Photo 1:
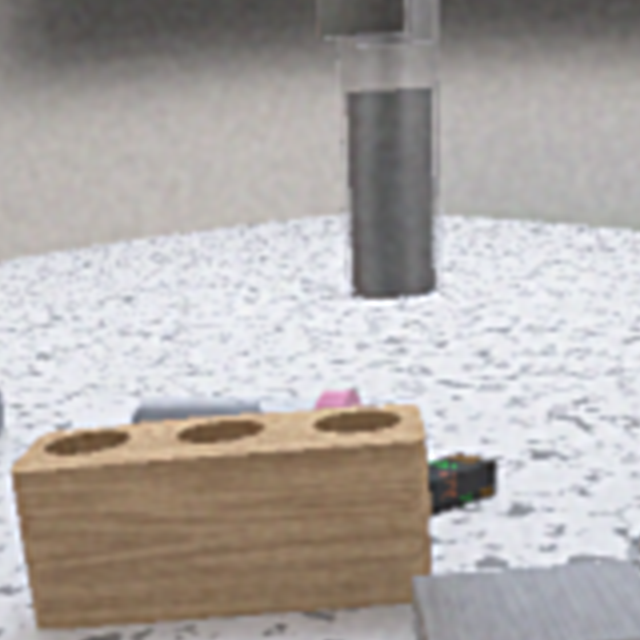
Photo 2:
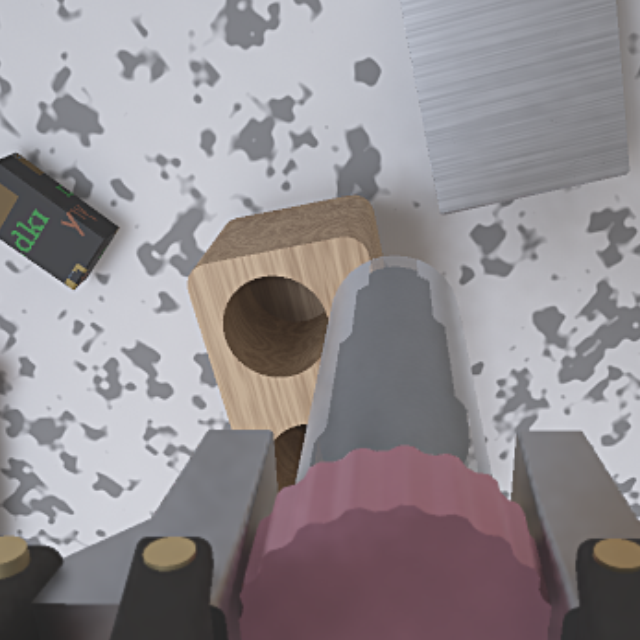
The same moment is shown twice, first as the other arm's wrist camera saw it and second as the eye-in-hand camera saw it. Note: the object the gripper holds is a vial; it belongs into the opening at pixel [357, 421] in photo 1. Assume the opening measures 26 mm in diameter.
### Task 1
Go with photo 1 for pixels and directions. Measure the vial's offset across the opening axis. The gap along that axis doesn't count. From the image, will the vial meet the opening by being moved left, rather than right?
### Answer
Yes

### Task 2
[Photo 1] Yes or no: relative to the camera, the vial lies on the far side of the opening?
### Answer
No

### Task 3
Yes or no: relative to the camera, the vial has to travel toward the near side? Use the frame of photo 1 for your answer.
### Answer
No

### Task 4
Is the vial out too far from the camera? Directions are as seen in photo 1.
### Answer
No
